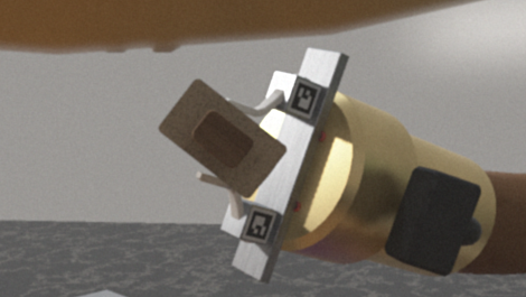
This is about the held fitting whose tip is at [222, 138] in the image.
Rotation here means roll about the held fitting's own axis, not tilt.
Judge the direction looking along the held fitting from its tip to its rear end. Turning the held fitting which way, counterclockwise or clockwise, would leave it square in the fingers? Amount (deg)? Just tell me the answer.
counterclockwise, 19°
